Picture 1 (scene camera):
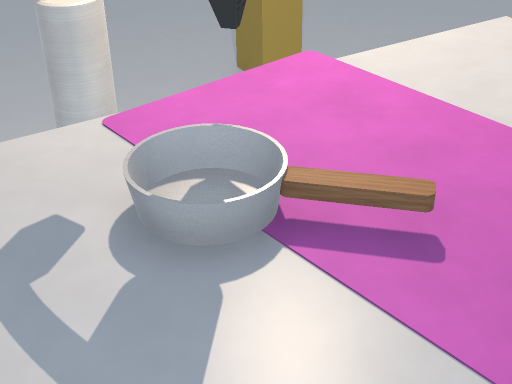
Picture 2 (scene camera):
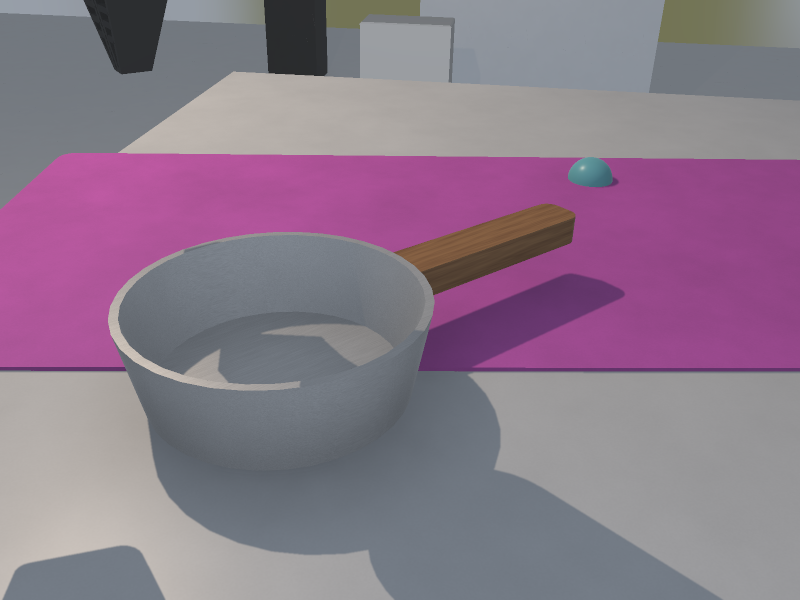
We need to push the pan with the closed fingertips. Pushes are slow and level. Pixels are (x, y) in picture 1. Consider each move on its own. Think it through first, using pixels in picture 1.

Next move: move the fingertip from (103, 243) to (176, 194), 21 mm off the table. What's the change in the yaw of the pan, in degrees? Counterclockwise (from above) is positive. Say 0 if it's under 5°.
Center of mass: (219, 190)
Looking along the push, its line passes 15 mm left of the center of mass.
Pushing on the left turns it clockwise.
Answer: -8

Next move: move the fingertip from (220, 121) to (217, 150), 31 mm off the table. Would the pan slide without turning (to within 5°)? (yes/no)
Center of mass: (219, 190)
Looking along the push, its line passes 2 mm right of the center of mass.
That leaves almost no lever to turn it.
Answer: yes

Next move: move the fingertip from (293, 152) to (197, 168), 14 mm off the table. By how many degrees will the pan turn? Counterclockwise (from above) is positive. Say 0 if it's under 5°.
Center of mass: (219, 190)
Looking along the push, its line passes 38 mm right of the center of mass.
Pushing on the right turns it counterclockwise.
Answer: 46
